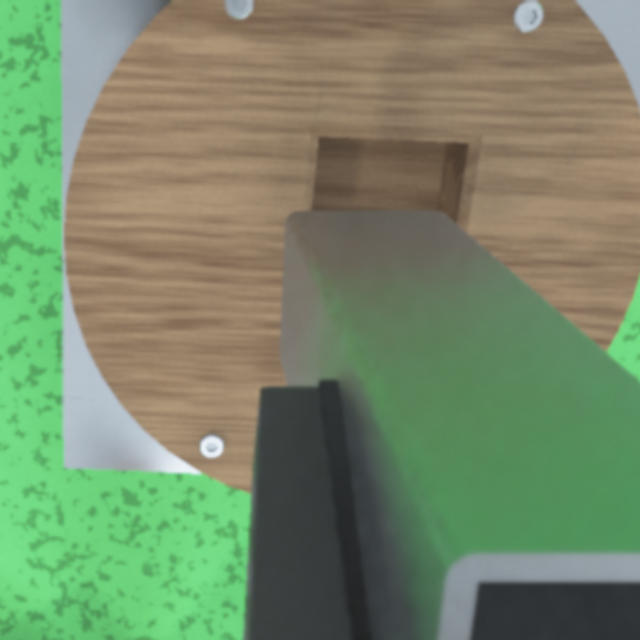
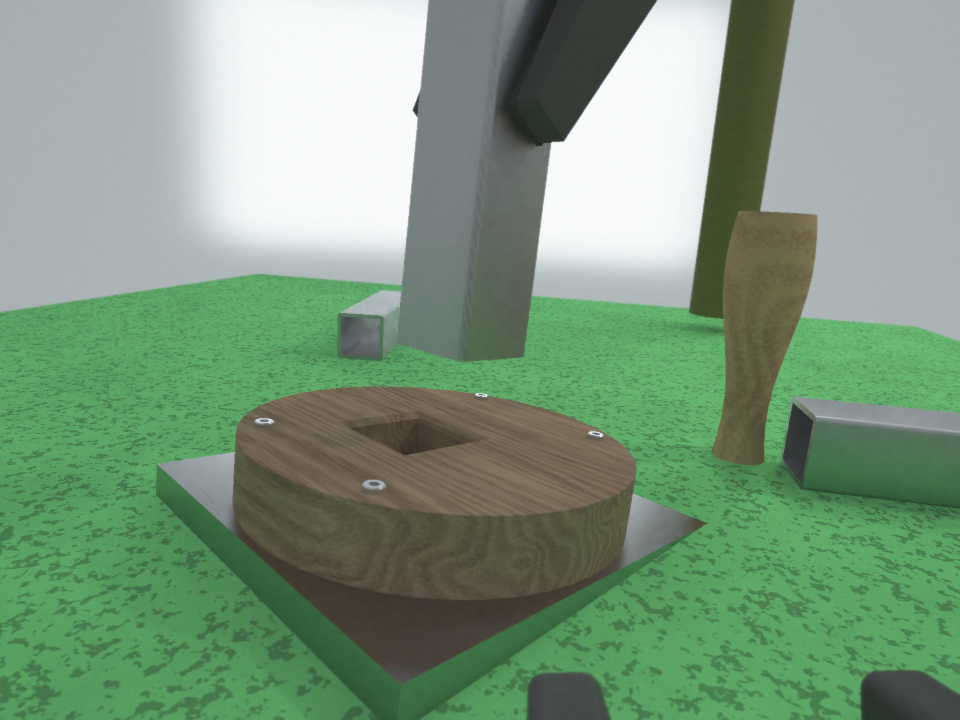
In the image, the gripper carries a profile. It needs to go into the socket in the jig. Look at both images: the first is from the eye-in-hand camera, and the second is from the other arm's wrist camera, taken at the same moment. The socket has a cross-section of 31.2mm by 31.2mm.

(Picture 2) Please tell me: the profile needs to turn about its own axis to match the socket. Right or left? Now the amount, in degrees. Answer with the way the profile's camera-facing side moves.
left, 2°
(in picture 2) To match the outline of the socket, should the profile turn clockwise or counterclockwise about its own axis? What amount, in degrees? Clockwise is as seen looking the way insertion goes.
clockwise, 2°
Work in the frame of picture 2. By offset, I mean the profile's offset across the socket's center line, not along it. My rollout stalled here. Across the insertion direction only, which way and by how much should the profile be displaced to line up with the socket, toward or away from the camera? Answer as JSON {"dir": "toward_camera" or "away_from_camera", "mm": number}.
{"dir": "away_from_camera", "mm": 0.9}
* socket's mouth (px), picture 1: [386, 217]
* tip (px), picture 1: [361, 290]
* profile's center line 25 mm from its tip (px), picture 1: [385, 331]
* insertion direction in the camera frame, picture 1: [0.00, -0.42, 0.91]
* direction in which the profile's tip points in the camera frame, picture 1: [0.00, -0.42, 0.91]
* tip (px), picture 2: [460, 350]
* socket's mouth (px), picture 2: [413, 430]
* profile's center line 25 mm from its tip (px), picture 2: [469, 270]
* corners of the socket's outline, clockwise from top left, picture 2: [345, 422], [420, 412], [481, 437], [405, 452]
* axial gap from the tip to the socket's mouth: 28.0 mm
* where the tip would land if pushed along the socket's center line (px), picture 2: [451, 434]
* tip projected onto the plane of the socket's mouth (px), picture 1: [339, 255]
